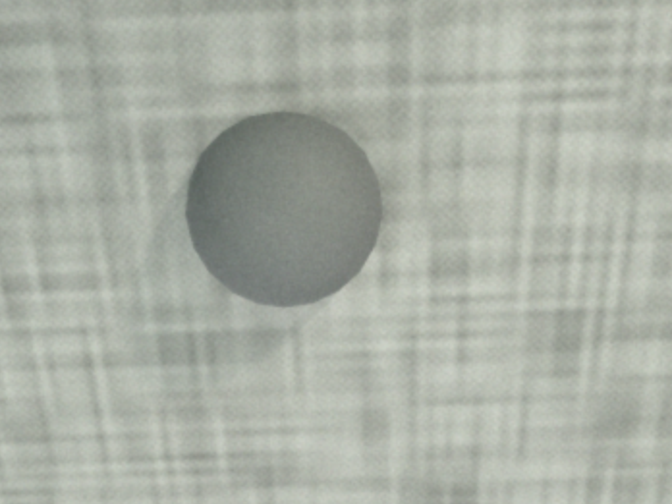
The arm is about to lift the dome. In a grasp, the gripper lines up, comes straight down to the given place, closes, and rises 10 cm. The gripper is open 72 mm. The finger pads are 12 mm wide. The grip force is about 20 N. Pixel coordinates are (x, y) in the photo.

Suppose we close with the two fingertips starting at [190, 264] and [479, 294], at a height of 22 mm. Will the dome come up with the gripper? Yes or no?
No
